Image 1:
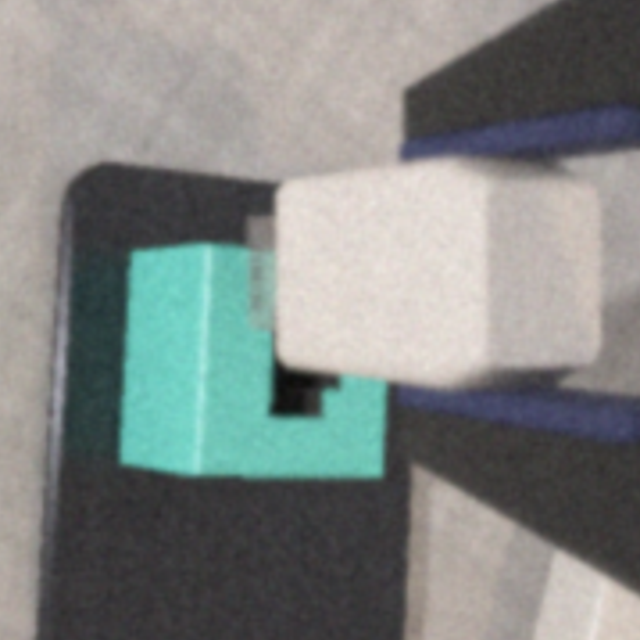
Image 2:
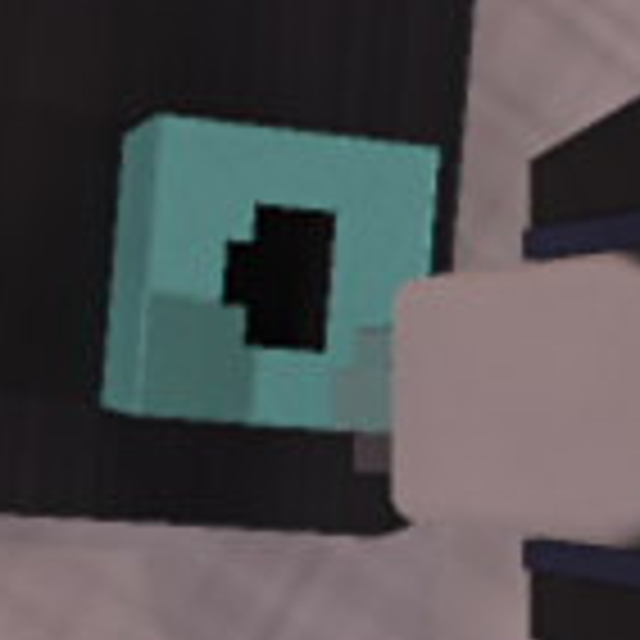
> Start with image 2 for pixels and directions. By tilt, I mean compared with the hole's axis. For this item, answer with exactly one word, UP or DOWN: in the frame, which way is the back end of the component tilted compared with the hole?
UP
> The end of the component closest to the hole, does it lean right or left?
It leans left.
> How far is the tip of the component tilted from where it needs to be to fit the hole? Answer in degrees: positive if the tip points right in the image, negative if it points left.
-7°
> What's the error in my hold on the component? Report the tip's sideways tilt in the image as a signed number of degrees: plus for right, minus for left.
-7°
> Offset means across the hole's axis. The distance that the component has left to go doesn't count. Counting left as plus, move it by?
6.7 mm
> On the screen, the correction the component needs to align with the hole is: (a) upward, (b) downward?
(a) upward
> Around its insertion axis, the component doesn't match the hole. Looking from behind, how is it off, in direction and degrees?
Counter-clockwise by 4°
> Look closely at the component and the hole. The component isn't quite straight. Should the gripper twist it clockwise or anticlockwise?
clockwise
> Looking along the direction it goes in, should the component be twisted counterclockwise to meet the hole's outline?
No.
